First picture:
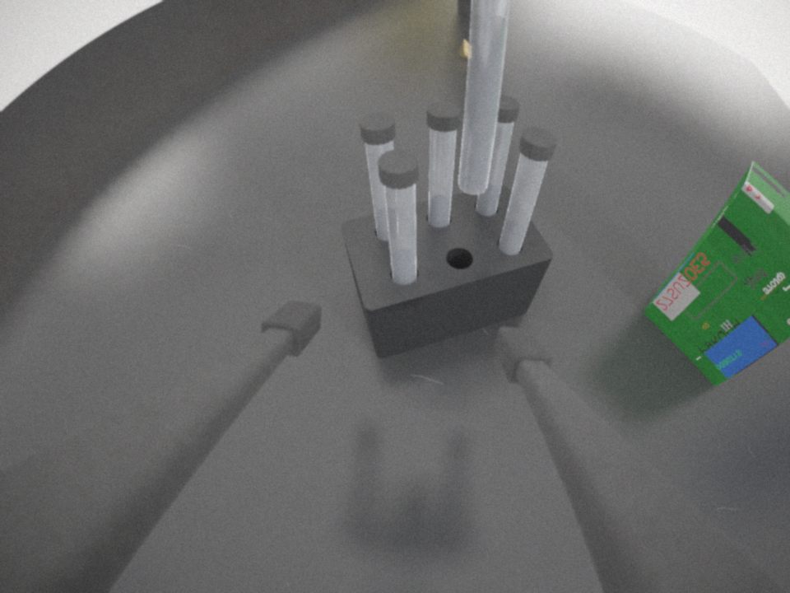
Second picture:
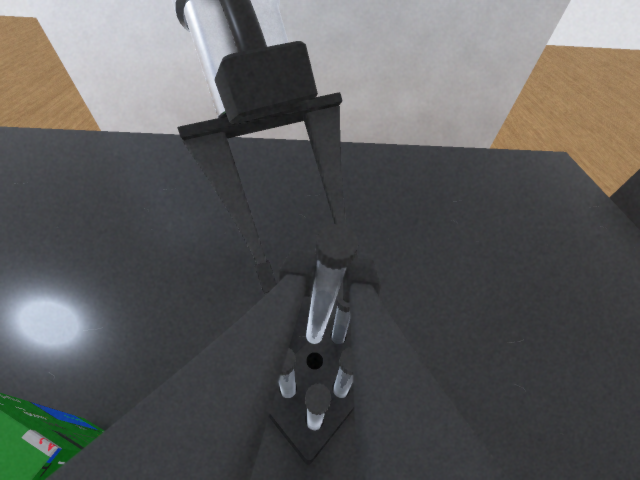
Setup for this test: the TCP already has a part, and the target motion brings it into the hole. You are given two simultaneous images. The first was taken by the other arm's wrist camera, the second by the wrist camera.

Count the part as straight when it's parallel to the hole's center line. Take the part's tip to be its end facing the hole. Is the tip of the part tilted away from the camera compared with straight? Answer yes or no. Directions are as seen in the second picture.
yes

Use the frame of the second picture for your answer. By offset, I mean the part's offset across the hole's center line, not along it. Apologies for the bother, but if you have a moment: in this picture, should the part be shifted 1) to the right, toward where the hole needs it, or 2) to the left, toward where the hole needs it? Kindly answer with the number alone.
1

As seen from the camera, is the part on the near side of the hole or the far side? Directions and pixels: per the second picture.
far

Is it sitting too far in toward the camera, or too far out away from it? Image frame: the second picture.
Too far out away from it

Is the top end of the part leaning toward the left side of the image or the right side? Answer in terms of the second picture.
Right side

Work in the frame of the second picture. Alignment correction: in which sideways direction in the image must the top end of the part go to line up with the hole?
Left

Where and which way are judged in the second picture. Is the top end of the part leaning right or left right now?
Right
